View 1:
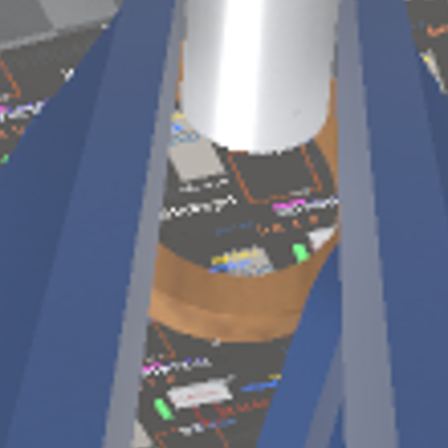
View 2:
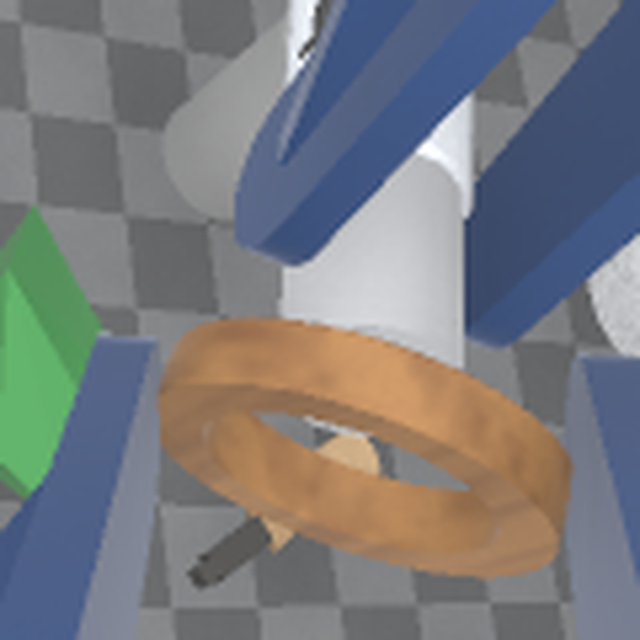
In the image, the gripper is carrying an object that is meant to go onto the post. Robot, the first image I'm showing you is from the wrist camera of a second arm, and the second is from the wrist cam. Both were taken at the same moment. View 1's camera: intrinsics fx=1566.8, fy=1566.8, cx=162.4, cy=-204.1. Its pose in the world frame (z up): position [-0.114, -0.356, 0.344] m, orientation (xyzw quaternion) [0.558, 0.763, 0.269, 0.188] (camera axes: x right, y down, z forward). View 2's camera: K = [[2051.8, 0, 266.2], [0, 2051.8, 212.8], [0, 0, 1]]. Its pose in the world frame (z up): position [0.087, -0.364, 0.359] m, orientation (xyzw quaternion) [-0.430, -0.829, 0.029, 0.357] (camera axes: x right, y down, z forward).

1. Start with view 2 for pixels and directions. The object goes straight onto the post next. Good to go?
Not yet. Tilt the object's tail end 16 degrees to the right and 14 degrees nearer to the camera, pivoting on its leading end. Move the object 3 mm further from the camera. Then push it straight on.
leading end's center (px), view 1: [235, 165]
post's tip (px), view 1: [254, 103]
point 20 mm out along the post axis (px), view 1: [242, 256]
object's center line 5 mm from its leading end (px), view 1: [227, 190]
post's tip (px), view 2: [369, 383]
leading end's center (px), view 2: [371, 420]
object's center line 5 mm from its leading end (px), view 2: [350, 481]
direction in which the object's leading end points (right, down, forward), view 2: [0.33, -0.85, 0.42]
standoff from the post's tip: 6 mm
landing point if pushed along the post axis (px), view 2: [373, 359]
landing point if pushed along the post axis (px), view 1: [238, 120]
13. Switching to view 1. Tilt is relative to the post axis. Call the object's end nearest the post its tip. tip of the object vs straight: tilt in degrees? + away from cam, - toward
-20°
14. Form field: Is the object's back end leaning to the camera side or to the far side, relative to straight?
The back end leans 20° to the far side.
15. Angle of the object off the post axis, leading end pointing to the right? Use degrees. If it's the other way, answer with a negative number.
7
